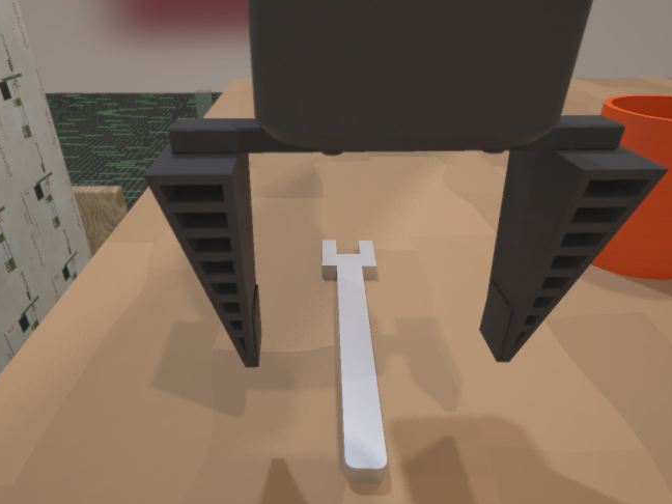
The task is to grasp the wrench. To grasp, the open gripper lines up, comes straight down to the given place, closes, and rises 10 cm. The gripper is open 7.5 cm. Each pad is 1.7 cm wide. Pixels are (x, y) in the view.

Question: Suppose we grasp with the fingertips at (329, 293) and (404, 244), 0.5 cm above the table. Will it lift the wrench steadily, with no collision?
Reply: No
